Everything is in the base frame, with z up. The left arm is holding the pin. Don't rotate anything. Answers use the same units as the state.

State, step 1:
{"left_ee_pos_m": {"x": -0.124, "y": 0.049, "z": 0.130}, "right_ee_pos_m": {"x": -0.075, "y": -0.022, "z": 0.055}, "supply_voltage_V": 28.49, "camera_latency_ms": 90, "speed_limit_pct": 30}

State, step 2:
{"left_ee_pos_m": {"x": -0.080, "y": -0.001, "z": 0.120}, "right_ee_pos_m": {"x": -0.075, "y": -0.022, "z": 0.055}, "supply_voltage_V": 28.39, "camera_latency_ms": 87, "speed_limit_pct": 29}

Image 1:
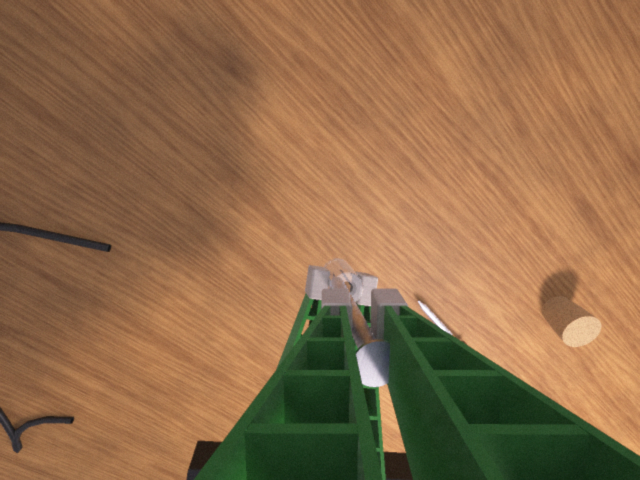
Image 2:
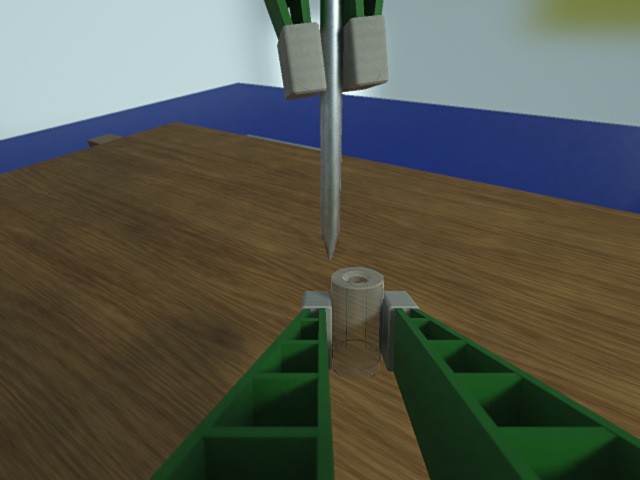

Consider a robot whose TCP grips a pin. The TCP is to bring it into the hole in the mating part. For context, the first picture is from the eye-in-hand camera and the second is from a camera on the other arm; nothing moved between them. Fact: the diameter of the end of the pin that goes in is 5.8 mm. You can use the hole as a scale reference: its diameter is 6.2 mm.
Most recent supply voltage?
28.39 V
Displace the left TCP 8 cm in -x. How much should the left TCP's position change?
{"x": -0.080, "y": 0.000, "z": 0.000}
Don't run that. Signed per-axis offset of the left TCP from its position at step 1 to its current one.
{"x": 0.044, "y": -0.050, "z": -0.010}
